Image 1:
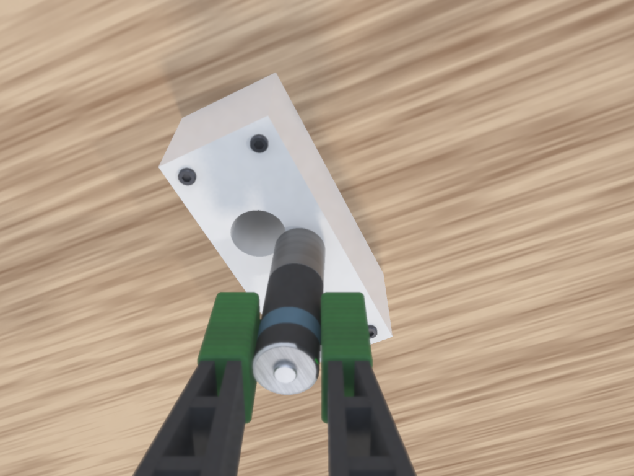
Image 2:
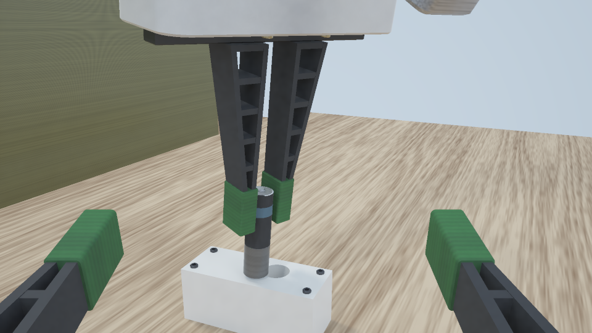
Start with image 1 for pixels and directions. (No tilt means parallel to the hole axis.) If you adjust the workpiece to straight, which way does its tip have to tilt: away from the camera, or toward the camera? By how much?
Toward the camera, 3.7 degrees

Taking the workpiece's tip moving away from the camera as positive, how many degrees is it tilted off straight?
3.7°

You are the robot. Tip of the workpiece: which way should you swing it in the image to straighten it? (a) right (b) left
b

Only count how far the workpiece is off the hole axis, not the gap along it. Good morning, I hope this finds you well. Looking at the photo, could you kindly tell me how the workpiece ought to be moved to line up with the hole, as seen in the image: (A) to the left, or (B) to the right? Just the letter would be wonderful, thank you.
A

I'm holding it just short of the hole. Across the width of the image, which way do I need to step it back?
To the left.

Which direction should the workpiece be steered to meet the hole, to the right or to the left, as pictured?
It should be steered to the left.

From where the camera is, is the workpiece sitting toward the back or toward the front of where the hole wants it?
back
